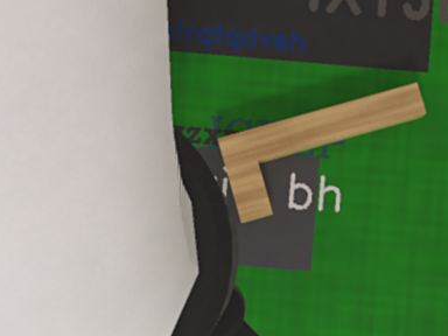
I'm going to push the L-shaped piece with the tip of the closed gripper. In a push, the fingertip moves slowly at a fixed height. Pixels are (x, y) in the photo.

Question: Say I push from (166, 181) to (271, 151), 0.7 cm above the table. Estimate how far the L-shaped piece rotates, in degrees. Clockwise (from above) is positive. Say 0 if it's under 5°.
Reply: 0
